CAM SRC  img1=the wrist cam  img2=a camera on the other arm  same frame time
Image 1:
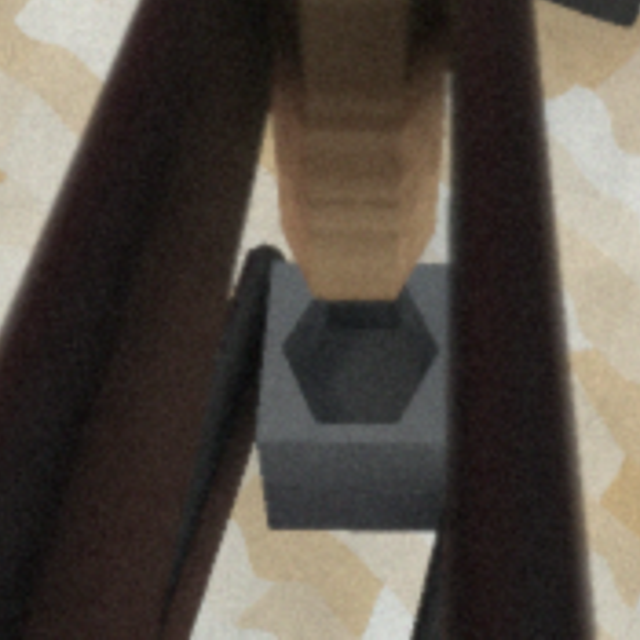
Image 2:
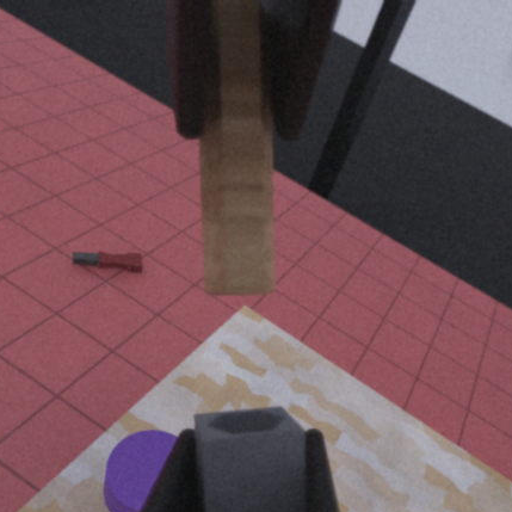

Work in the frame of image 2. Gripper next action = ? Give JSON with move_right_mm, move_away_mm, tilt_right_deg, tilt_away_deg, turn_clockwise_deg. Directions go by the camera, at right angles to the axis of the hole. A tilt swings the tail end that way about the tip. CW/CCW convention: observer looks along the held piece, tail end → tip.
{"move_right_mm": 0.3, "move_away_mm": -0.4, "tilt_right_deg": 0, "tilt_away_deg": 0, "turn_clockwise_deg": 0}
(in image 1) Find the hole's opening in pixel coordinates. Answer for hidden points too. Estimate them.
[360, 348]
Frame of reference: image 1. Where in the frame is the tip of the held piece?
[358, 233]
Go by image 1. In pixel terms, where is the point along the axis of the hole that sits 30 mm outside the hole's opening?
[360, 196]
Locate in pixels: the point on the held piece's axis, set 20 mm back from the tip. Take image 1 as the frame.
[358, 108]
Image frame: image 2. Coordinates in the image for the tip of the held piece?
[240, 293]
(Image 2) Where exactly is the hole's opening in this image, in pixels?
[246, 421]
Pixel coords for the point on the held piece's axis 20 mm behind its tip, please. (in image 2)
[237, 172]
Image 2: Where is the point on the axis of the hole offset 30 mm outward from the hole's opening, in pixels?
[240, 249]
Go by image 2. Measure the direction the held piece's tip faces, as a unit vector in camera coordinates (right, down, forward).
[0.02, 0.99, 0.15]
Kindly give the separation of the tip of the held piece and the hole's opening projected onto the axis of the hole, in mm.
22.5
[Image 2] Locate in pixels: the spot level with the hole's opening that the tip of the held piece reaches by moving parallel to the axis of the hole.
[244, 420]
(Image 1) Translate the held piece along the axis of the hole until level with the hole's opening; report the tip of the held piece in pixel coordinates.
[358, 342]
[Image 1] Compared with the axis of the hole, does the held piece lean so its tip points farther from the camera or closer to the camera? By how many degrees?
0°
